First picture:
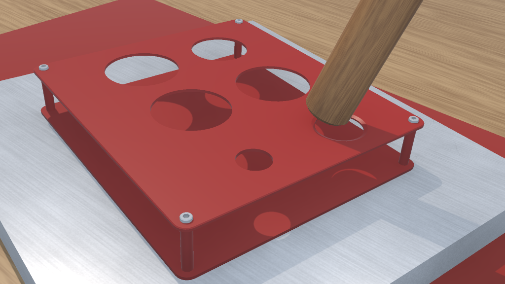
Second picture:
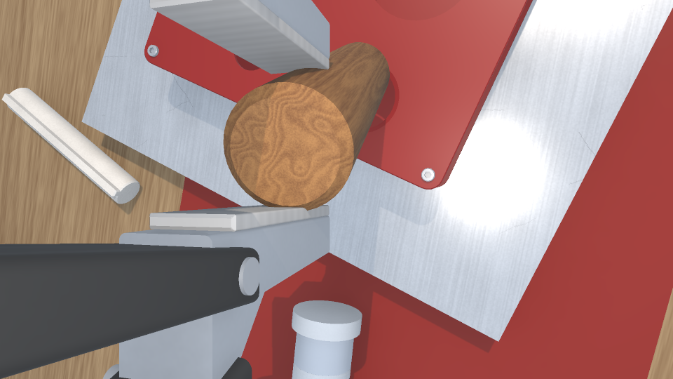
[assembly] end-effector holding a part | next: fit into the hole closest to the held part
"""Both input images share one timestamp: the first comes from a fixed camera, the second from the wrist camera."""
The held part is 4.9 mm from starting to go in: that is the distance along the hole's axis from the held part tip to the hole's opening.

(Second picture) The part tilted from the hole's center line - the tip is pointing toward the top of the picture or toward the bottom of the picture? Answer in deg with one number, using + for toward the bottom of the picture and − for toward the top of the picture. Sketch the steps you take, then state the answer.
Tip at [358, 74]
50 mm back along its center line: [336, 97]
If it were straight, that would be at [311, 37]
The difference has a component of 59.5 px toward the bottom of the picture
At about 3.76 px/mm, that's 59.5 / 3.76 = 15.8 mm
Its back end leans asin(15.8 / 50) = 18° that way, so its tip points toward the top of the picture
=> -18
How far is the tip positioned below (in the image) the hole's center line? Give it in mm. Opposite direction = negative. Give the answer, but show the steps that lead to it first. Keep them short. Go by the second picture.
Tip at [358, 74], hole at [363, 96]
Gap along the axis ≈ 4.9 mm
Pushed straight in, it lands at [362, 76]
Its miss has a component of 20.2 px toward the top of the picture
Scale that way ≈ 2.67 px/mm
Offset = 20.2 / 2.67 = 7.6 mm
=> -7.6
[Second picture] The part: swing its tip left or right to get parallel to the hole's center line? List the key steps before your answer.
Tip at [358, 74]
50 mm back along its center line: [336, 97]
If it were straight, that would be at [311, 37]
The difference has a component of 22.0 px right
At about 3.53 px/mm, that's 22.0 / 3.53 = 6.2 mm
Its back end leans asin(6.2 / 50) = 7° that way, so its tip points left
=> Right
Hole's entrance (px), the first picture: [339, 125]
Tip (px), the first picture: [325, 112]
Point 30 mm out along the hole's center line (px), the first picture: [348, 69]
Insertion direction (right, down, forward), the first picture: [-0.05, 0.83, 0.55]
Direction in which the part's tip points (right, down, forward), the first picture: [-0.38, 0.74, 0.55]
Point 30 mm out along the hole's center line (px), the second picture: [340, 82]
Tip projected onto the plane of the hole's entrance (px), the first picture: [324, 121]
